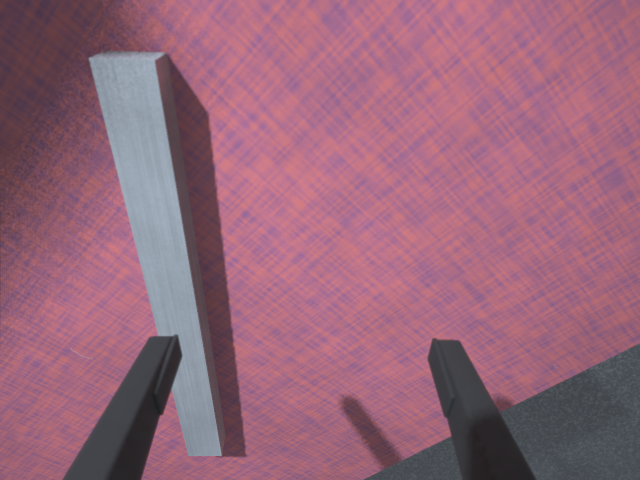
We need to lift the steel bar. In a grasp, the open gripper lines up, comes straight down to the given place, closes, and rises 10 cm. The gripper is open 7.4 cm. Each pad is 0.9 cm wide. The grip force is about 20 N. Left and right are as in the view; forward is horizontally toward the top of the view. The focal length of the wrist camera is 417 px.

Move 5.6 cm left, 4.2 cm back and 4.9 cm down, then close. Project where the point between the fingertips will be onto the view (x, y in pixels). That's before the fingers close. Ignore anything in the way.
(185, 328)

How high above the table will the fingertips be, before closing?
1.7 cm

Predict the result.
The fingers miss it, and close on air.

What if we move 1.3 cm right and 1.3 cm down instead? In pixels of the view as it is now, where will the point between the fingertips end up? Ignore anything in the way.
(347, 315)

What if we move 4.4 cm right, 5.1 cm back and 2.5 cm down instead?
(415, 384)

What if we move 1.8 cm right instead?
(366, 345)

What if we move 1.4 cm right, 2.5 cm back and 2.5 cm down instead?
(346, 341)

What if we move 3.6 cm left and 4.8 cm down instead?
(214, 253)

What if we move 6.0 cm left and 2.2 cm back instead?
(123, 394)

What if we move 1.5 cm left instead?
(256, 346)

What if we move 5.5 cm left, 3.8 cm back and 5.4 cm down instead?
(189, 314)
